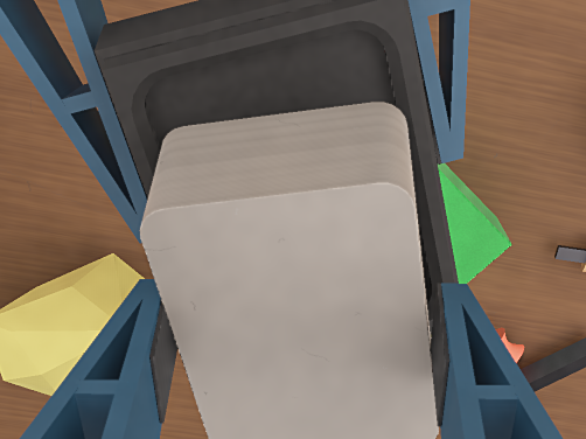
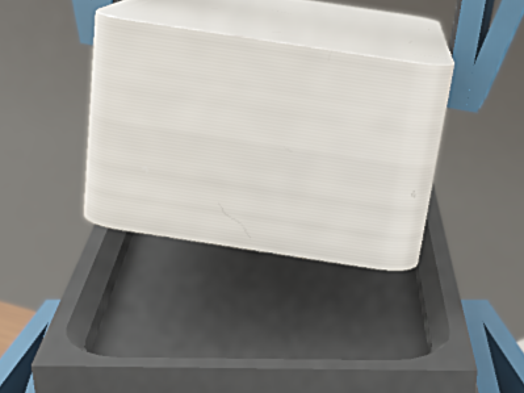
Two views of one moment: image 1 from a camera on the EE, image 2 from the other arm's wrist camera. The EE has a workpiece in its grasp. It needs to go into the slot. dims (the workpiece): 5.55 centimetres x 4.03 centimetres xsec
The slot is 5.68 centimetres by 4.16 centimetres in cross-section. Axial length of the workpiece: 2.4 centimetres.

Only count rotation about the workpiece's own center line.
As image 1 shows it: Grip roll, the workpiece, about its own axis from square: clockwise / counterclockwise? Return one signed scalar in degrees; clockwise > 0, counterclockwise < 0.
-9
